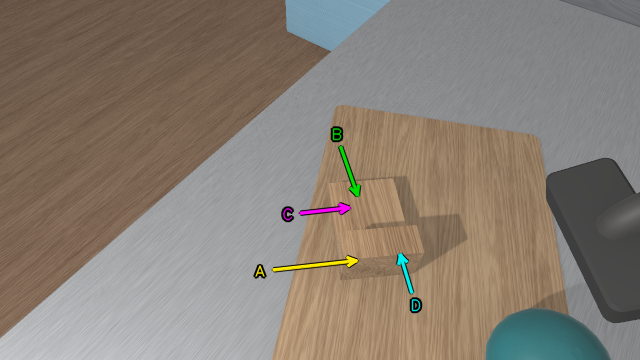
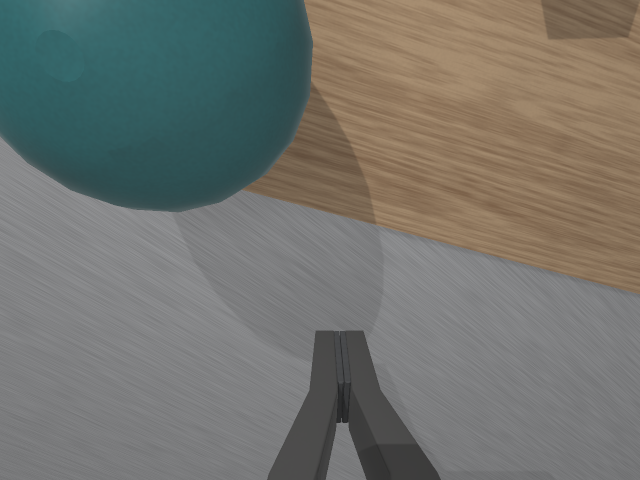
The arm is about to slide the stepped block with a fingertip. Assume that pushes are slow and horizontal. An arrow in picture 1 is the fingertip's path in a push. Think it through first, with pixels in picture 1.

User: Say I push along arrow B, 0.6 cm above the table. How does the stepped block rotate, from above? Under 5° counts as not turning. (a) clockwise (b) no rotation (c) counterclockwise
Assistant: Center of mass: (371, 233)
Path: (340, 147) to (357, 194)
Looking along the push, its line passes 0.1 cm left of the center of mass.
That leaves almost no lever to turn it.
Answer: b
